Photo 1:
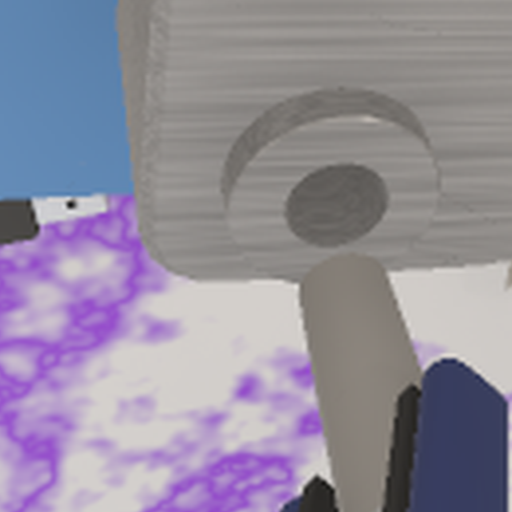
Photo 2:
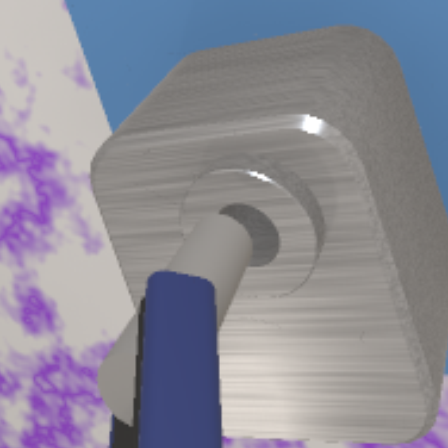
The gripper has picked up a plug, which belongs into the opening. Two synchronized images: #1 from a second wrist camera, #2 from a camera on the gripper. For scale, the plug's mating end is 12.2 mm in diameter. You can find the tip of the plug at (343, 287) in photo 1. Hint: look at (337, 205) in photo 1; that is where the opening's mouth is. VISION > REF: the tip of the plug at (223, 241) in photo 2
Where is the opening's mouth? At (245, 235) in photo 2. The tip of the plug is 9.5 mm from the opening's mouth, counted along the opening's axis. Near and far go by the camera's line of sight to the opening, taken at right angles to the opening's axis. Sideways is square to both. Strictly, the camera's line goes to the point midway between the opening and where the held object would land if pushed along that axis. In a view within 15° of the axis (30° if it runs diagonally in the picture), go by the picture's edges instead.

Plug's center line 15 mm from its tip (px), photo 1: (368, 380)
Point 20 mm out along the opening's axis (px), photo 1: (369, 319)
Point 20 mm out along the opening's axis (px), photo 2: (209, 304)
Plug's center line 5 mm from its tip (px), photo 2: (213, 258)
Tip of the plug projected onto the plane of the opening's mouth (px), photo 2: (239, 211)
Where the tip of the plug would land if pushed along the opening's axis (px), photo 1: (329, 235)
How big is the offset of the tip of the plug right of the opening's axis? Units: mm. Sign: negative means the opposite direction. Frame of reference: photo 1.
-1.9
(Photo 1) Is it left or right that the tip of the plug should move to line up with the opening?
Right
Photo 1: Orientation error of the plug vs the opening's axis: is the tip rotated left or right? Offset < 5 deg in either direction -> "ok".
ok
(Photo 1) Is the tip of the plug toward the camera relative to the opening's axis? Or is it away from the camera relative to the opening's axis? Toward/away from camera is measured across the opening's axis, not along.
Away
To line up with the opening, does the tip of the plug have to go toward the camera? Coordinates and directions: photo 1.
Yes
